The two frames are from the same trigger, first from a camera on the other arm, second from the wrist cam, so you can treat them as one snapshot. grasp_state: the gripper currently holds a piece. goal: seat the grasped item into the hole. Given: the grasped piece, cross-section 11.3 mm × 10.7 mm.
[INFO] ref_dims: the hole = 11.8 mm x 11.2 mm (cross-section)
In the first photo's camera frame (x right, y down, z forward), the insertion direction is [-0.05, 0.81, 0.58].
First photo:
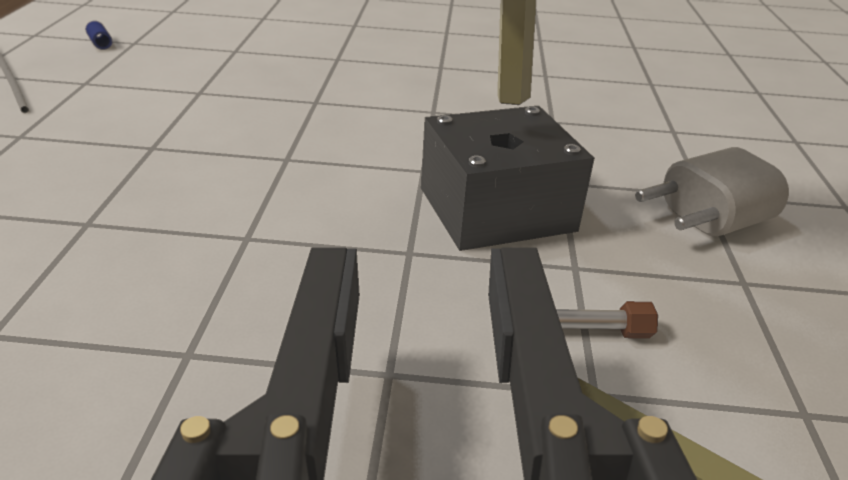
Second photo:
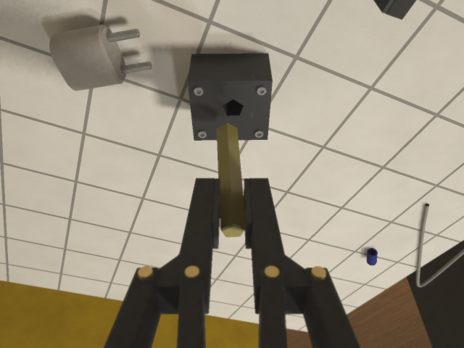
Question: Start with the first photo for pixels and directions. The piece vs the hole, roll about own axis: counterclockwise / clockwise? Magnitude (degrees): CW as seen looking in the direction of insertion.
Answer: 0 degrees

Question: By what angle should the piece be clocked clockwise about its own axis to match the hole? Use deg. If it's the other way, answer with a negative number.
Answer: 0

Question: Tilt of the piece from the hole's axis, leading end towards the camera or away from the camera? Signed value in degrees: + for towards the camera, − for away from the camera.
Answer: 3

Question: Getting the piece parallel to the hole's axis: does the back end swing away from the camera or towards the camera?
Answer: towards

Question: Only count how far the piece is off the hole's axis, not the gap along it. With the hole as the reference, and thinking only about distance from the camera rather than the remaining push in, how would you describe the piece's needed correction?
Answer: Closer to the camera

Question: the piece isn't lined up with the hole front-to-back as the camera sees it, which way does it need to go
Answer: forward, toward the camera

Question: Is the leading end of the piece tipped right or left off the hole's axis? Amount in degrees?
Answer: 5 degrees right

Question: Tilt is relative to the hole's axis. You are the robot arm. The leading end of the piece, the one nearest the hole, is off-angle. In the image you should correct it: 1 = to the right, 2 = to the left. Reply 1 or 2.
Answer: 2

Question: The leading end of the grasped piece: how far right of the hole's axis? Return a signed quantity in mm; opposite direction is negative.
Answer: 0.5

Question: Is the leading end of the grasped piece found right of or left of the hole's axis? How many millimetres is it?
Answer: 0.5 mm right
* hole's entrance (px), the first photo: [505, 140]
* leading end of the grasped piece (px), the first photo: [512, 100]
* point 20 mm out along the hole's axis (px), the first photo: [513, 84]
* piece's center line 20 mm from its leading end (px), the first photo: [515, 39]
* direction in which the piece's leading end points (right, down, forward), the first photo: [0.03, 0.85, 0.53]
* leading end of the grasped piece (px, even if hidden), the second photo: [226, 129]
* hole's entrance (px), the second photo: [233, 108]
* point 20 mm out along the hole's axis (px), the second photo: [233, 131]
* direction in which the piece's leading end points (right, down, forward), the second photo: [-0.05, -0.78, 0.63]
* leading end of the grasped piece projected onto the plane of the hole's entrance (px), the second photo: [227, 116]
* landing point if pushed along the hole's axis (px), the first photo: [508, 132]

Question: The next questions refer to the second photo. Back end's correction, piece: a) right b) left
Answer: b
